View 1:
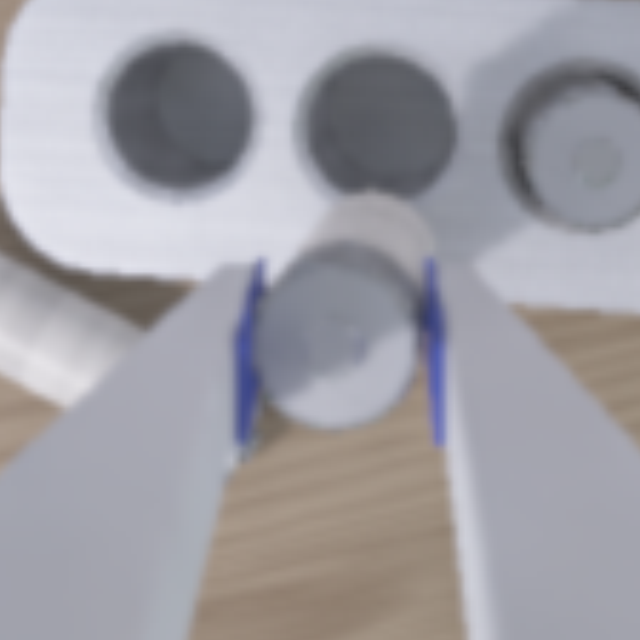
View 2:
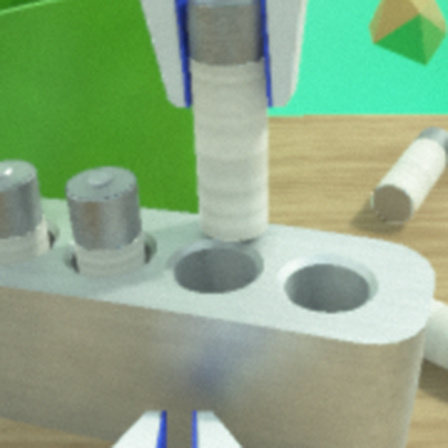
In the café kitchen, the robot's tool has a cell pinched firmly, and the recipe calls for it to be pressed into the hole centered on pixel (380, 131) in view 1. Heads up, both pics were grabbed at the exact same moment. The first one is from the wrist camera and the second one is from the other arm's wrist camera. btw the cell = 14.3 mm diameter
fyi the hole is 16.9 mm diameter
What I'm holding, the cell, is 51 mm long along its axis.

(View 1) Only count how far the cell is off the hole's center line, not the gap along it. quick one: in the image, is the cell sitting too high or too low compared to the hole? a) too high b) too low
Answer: b
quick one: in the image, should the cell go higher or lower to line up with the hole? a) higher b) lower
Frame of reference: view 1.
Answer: a
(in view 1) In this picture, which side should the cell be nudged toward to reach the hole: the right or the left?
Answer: It should be nudged toward the right.
